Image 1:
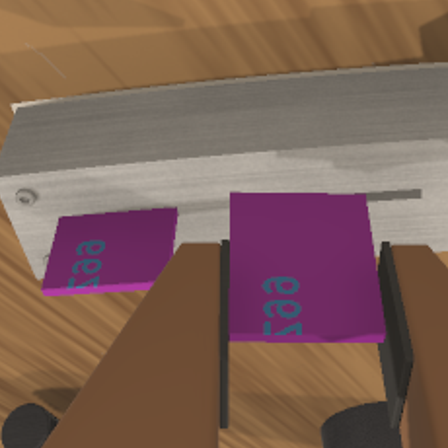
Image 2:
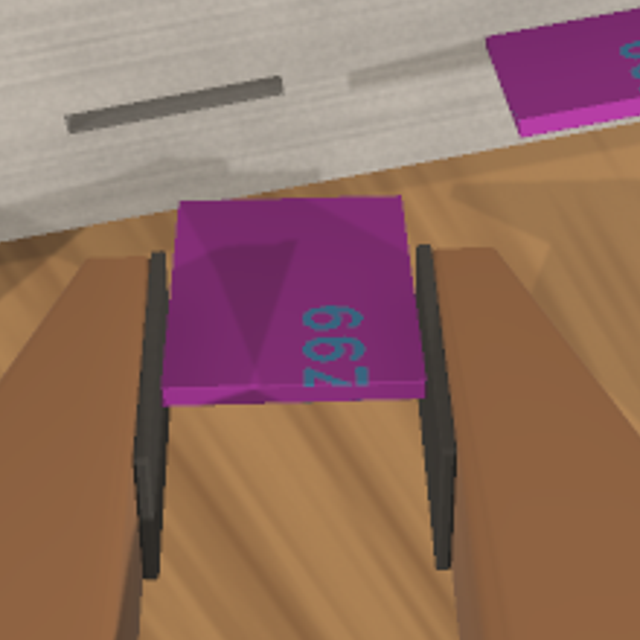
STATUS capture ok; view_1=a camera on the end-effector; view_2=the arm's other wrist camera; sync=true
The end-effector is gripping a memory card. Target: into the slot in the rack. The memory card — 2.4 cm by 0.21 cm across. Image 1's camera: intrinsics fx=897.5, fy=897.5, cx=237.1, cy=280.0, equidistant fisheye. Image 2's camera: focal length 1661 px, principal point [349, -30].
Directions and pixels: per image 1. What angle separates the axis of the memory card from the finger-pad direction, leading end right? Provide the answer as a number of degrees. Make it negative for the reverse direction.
0

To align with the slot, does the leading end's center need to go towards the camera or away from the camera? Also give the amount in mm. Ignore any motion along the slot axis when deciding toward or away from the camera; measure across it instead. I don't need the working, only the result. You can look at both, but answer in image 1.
Away, 9 mm

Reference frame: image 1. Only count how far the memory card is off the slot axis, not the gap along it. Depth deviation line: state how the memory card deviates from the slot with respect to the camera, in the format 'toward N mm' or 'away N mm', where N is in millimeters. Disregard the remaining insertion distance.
toward 9 mm

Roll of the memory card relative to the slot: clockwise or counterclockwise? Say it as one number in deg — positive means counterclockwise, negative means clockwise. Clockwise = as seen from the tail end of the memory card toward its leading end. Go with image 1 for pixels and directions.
-9

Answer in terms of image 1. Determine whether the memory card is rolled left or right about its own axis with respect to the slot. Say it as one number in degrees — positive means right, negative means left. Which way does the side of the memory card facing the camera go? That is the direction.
9

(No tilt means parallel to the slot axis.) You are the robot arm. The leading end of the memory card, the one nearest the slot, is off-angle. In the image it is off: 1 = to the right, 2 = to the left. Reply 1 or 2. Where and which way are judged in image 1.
2

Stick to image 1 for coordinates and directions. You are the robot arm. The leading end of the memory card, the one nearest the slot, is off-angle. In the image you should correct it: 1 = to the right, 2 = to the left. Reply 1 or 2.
1

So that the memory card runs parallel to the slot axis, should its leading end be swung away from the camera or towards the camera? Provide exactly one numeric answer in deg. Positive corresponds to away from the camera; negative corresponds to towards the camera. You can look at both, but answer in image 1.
0

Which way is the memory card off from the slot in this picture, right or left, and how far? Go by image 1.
Left, 11 mm

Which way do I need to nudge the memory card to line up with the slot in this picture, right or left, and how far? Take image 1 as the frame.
Right, 11 mm
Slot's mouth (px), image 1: [358, 197]
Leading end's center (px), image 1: [297, 196]
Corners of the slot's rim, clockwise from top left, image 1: [294, 197], [422, 188], [422, 198], [295, 206]
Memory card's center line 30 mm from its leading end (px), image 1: [307, 328]
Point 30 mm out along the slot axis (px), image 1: [367, 319]
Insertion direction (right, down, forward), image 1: [0.04, -0.75, 0.67]
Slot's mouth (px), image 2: [174, 104]
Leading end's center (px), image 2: [290, 205]
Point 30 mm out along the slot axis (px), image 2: [172, 254]
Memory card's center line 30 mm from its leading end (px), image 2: [294, 380]
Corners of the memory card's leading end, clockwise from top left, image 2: [178, 200], [401, 194], [401, 211], [179, 216]
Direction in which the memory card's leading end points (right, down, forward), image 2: [-0.04, -0.41, 0.91]
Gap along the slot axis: 9 mm
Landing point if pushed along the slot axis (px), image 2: [285, 163]
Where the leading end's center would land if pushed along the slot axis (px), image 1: [297, 162]

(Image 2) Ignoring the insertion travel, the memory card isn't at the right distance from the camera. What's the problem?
It's too far from the camera.

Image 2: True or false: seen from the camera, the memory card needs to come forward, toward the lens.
True
